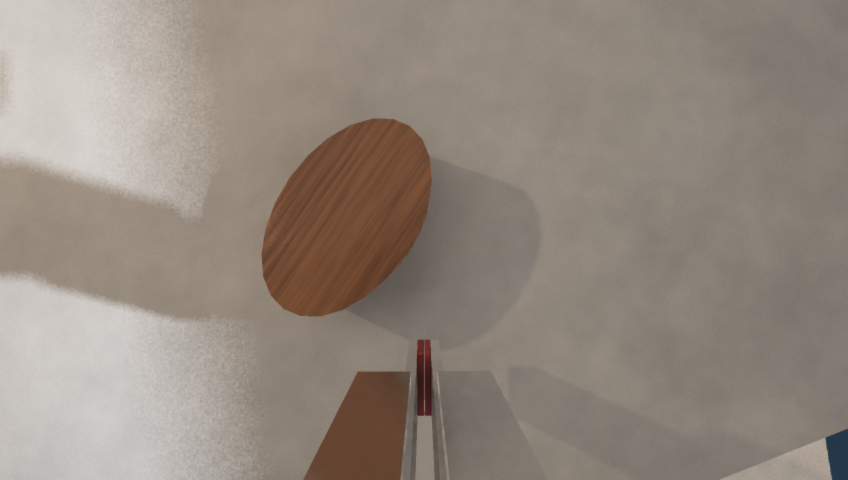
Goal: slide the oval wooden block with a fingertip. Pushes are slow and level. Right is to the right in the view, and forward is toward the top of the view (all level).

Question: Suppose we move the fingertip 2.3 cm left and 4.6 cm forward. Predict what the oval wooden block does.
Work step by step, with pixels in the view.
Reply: The push goes from [424, 367] to [362, 243].
In the view, it goes mostly up.
The center of mass is at [355, 220]. Projected to the push's height, it's at [349, 218].
The push's line passes through the center of mass.
Pushing up, through the center of mass, slides it with almost no turn.
Answer: It slides along with almost no turn.
